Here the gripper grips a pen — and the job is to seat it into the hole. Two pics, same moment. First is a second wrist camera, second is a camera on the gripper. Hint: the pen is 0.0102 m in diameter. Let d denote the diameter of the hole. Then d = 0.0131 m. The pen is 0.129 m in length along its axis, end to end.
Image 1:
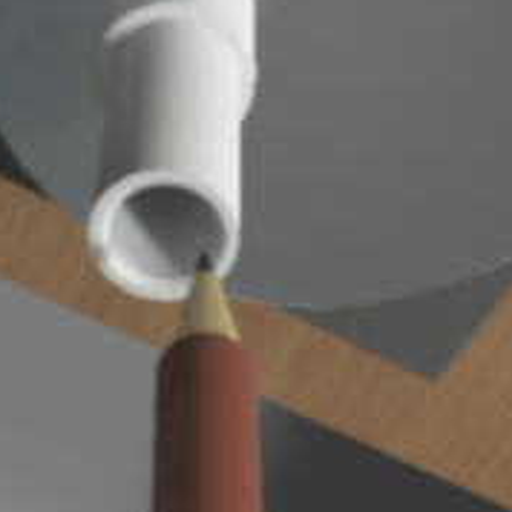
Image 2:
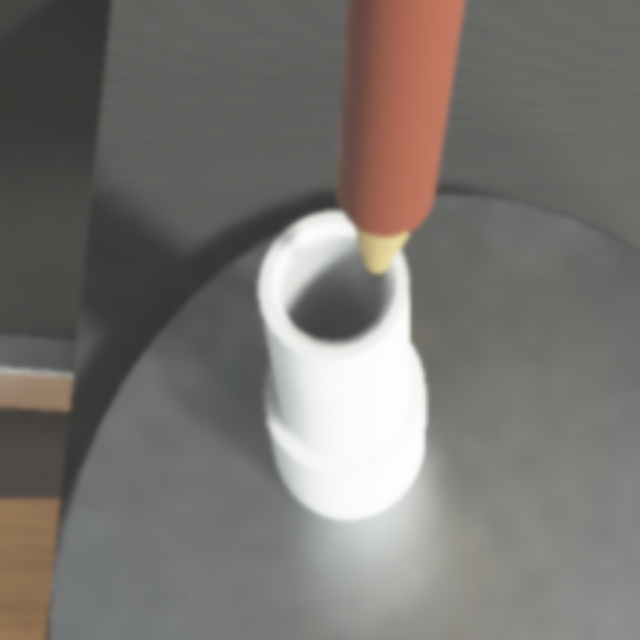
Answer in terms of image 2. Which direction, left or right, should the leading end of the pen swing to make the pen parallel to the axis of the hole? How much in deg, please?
3.5 degrees right
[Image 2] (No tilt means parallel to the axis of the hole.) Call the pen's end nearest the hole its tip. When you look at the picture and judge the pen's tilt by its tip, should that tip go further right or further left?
The tip should go further right.
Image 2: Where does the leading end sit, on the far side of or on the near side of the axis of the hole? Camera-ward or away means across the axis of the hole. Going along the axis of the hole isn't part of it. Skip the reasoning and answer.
near side
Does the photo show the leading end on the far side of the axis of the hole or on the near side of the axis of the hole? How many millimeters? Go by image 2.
3.2 mm to the near side
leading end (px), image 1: (204, 255)
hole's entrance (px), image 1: (163, 237)
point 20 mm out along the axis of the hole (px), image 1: (157, 336)
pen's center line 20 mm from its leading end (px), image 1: (205, 352)
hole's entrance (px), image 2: (333, 284)
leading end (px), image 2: (375, 280)
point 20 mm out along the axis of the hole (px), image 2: (327, 216)
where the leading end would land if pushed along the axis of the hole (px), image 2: (376, 307)
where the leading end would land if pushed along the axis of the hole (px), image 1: (205, 214)
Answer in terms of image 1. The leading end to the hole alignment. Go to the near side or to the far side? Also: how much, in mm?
3.3 mm to the far side
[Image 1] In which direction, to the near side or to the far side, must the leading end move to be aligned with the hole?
far side
